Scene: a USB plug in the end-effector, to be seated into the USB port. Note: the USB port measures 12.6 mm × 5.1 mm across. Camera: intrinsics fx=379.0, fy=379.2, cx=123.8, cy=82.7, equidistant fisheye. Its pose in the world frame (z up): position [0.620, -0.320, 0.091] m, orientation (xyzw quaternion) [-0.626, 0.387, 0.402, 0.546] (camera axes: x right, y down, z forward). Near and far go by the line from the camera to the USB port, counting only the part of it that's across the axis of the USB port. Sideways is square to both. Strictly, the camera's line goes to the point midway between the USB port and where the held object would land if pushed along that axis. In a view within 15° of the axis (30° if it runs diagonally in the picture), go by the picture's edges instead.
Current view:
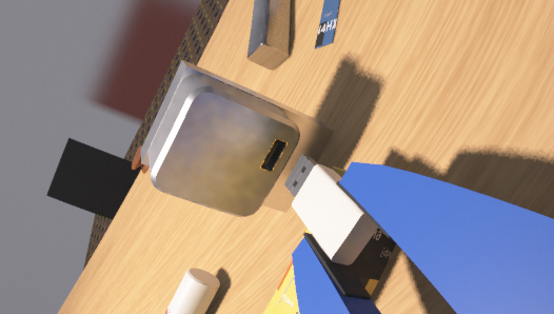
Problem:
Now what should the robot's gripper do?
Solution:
Shift the USB plug 3.1 mm left. Then slide it straight in.

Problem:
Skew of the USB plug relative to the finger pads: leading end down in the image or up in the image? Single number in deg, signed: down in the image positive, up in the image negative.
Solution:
0

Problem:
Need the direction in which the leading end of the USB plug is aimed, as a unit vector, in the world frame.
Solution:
[0.14, 0.99, 0.00]

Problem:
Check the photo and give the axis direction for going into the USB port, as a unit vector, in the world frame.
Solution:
[0.16, 0.99, 0.00]

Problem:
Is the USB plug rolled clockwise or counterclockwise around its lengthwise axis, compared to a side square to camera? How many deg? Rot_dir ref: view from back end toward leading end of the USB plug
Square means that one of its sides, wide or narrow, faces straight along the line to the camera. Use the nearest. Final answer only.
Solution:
Counterclockwise, 21°

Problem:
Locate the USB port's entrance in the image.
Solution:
x=273, y=155

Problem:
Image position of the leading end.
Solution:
x=297, y=171

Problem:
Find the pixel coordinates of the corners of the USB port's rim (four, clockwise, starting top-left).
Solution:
x=276, y=138, x=287, y=143, x=271, y=171, x=260, y=167

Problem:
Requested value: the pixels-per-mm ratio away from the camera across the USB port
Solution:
2.2

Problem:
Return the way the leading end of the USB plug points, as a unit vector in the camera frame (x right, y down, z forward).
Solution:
[0.01, -0.24, 0.97]

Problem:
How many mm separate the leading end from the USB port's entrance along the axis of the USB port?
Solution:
17.7 mm

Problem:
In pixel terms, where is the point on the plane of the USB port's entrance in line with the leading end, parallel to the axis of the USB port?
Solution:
x=279, y=149

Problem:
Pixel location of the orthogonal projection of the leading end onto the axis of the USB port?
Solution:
x=291, y=177

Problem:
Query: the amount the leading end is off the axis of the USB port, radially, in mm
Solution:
3.1 mm
